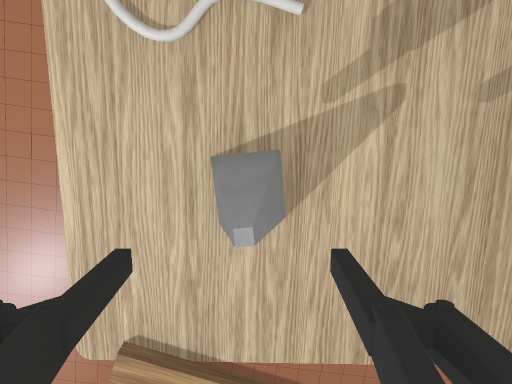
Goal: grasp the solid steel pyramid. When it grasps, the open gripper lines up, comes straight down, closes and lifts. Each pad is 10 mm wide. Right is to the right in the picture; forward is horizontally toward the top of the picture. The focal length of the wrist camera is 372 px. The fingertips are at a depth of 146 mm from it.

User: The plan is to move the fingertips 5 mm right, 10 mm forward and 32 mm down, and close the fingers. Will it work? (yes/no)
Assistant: yes

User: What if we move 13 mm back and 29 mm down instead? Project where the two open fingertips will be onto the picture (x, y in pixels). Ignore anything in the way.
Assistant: (154, 261) and (317, 261)

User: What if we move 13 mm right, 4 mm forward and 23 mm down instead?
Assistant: (176, 231) and (349, 231)

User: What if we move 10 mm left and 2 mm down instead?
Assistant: (108, 258) and (305, 258)

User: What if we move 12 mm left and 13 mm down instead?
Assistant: (114, 248) and (296, 248)

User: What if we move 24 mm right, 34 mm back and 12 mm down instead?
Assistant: (200, 321) and (375, 321)

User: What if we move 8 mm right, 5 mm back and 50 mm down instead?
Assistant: (178, 231) and (325, 231)

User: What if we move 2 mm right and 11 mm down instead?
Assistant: (144, 250) and (329, 250)

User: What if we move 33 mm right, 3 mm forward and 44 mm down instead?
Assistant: (225, 220) and (379, 220)
